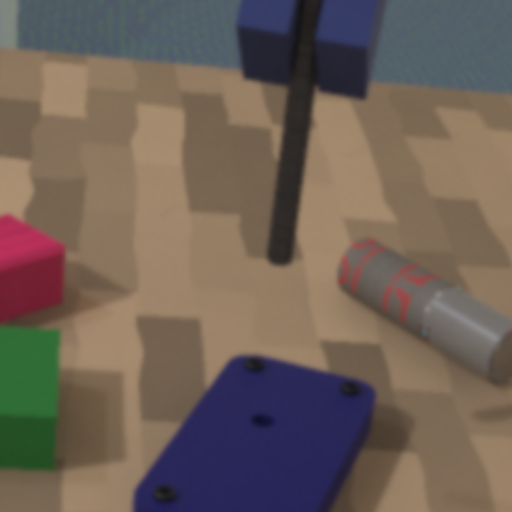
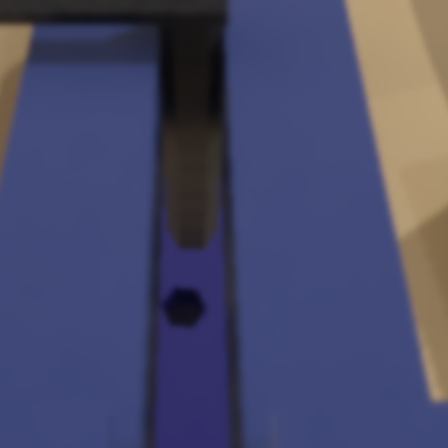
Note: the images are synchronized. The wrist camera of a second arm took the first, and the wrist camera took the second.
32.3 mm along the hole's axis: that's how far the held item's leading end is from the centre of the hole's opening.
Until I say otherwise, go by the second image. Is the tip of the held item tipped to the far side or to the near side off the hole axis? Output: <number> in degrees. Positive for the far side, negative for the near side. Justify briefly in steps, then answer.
Tip at (191, 229)
50 mm back along its center line: (191, 51)
If it were straight, that would be at (190, 3)
The difference has a component of 47.6 px to the near side
At about 12.53 px/mm, that's 47.6 / 12.53 = 3.8 mm
Its rear end leans asin(3.8 / 50) = 4° that way, so its tip points to the far side
Final answer: +4

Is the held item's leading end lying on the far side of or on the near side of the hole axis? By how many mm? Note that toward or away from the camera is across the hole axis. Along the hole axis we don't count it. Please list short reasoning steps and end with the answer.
The second image: tip at (191, 229), hole at (183, 307)
The first image: tip at (278, 262), hole at (262, 420)
Let g be the gap along the axis, d the offset away from the second image's camera, and s the offset to the right in the second image
s ≈ 0.9 mm
In the second image it looks 7.4 mm out along the axis: 0.29 g + 0.96 d - 0.01 s = 7.4
In the first image it looks 29.0 mm out along the axis: 0.86 g - 0.5 d + 0.05 s = 29.0
Solving: g = 32.5 mm, d = -2.1 mm
Final answer: near side, 2.1 mm

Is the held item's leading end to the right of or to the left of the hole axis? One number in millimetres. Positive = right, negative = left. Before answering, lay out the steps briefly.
Tip at (191, 229), hole at (183, 307)
Gap along the axis ≈ 32.3 mm
Pushed straight in, it lands at (192, 326)
Its miss has a component of 8.6 px right
Scale that way ≈ 9.11 px/mm
Offset = 8.6 / 9.11 = 0.9 mm
Final answer: +0.9
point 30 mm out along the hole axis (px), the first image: (280, 279)
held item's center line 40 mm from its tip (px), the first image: (307, 43)
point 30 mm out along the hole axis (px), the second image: (181, 216)
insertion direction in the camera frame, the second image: [0.00, 0.42, 0.91]
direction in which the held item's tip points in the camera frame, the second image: [0.00, 0.35, 0.94]
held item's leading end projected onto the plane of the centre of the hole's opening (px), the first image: (259, 414)

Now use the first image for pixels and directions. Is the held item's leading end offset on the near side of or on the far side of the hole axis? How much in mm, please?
far side, 2.2 mm

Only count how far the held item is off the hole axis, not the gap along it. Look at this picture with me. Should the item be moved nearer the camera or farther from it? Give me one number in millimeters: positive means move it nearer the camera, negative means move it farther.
+2.2 mm
